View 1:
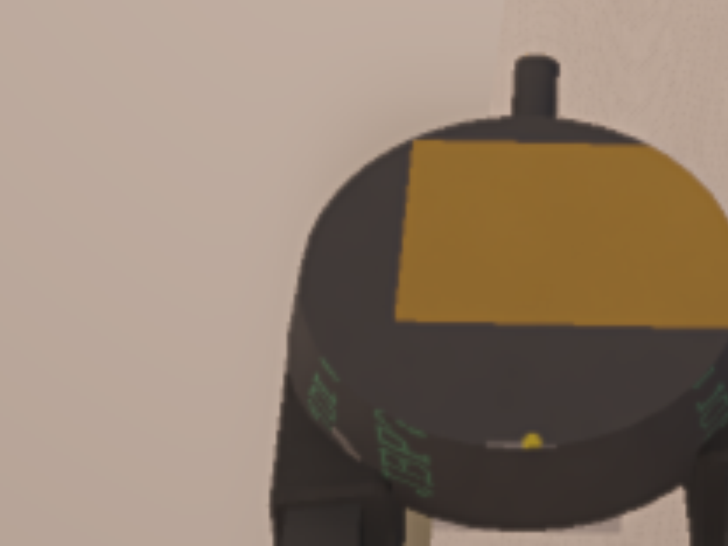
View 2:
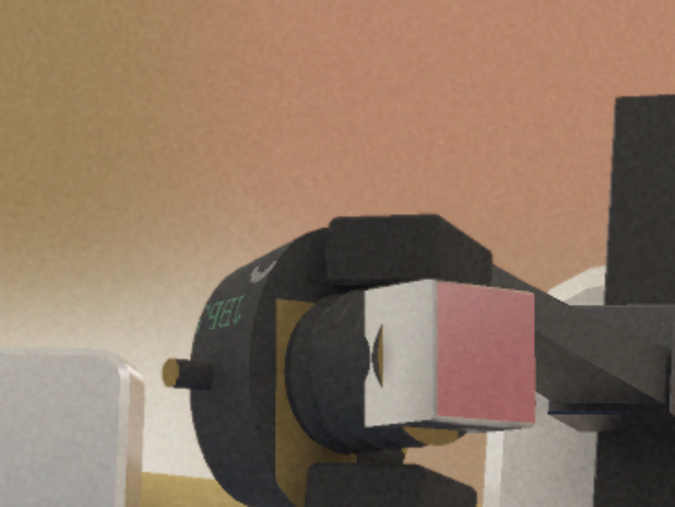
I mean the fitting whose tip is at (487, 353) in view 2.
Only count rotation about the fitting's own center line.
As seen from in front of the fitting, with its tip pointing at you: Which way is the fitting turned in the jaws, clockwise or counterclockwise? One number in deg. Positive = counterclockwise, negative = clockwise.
6
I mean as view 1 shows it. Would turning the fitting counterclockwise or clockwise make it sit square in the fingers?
Counterclockwise
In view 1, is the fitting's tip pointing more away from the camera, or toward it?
Away
